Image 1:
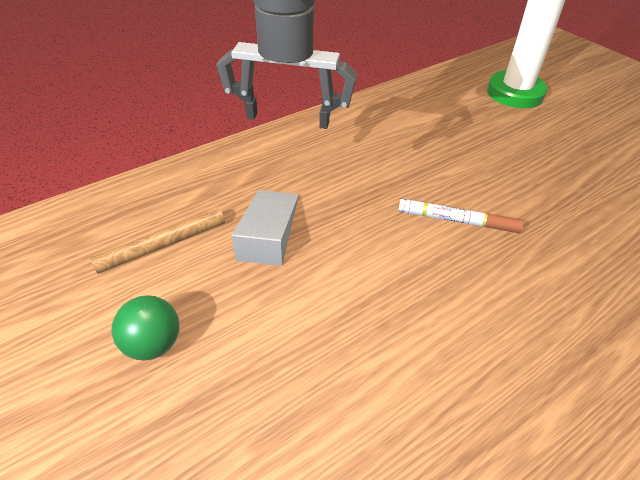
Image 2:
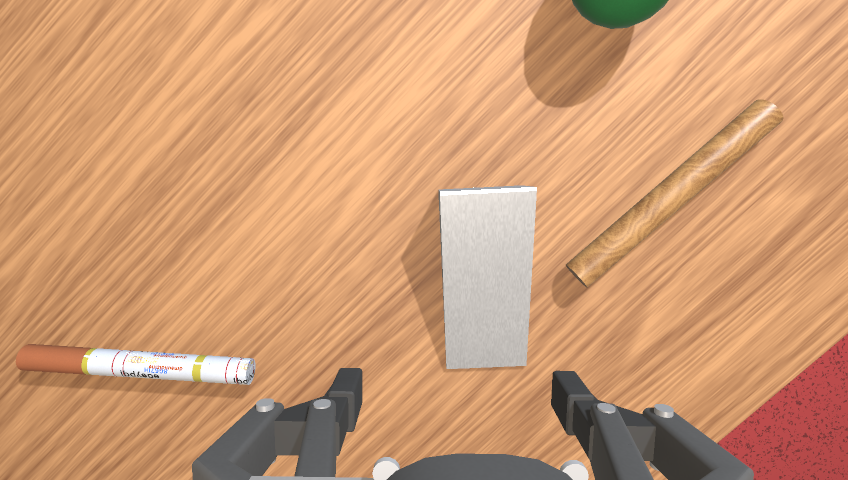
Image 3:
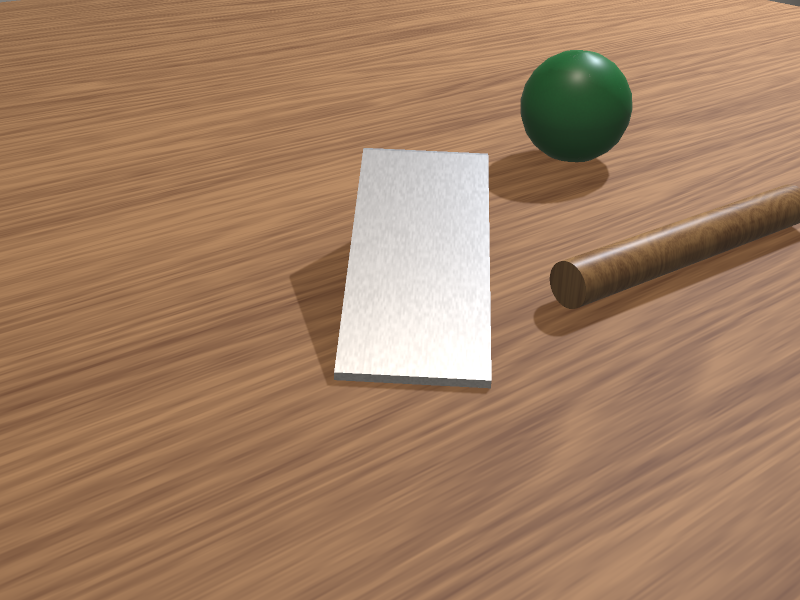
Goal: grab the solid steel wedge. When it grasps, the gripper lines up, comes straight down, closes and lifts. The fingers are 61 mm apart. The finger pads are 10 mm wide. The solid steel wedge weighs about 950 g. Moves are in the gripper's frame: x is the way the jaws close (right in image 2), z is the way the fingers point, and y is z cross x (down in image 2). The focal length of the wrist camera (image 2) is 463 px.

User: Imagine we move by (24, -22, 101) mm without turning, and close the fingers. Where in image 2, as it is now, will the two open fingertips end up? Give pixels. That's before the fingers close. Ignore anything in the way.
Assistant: (434, 262) and (548, 263)

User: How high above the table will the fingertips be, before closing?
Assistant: 39 mm

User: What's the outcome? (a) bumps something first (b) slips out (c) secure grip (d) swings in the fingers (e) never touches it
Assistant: e

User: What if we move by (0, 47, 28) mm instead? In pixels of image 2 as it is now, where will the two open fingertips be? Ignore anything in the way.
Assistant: (373, 465) and (527, 467)

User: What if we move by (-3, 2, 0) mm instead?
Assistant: (352, 390) and (540, 392)

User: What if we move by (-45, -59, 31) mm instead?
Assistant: (253, 197) and (417, 199)

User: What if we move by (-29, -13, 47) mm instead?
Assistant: (309, 305) and (454, 307)
